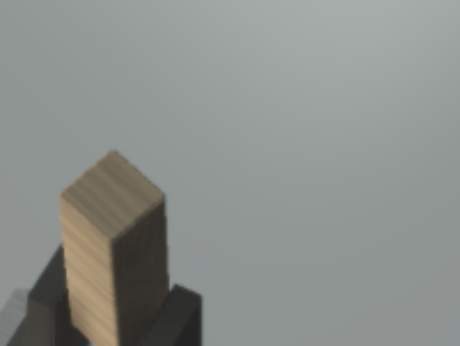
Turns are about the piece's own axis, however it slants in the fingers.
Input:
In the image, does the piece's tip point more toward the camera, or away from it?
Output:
toward

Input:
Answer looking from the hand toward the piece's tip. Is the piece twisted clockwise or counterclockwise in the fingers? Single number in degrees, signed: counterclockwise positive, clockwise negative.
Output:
+18

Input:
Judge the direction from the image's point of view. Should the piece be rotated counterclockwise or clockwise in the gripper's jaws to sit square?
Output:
counterclockwise

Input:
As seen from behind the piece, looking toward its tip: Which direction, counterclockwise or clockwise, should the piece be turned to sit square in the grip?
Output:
clockwise

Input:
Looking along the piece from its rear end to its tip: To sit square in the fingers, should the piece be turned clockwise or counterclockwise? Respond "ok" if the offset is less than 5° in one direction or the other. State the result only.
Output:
clockwise
